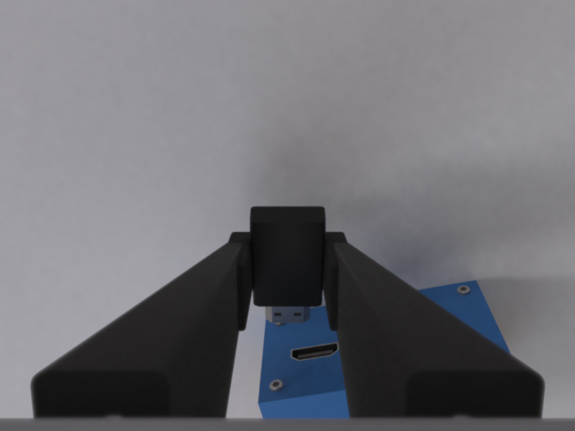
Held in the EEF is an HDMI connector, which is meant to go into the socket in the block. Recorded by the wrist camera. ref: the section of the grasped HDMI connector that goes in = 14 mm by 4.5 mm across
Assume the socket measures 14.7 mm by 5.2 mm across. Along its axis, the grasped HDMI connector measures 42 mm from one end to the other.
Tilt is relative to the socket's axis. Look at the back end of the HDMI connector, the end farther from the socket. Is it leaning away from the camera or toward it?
Toward it
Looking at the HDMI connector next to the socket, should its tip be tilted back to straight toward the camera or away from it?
Its tip should be tilted back toward the camera.
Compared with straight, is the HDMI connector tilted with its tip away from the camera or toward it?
It's tilted with its tip away from the camera.
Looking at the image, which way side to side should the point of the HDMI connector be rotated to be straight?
Right
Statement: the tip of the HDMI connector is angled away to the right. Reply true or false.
false
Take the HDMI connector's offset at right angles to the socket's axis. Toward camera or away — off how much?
5.4 mm away from the camera.
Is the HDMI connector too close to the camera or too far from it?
Too far
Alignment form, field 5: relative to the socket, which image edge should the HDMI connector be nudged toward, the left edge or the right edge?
Right edge
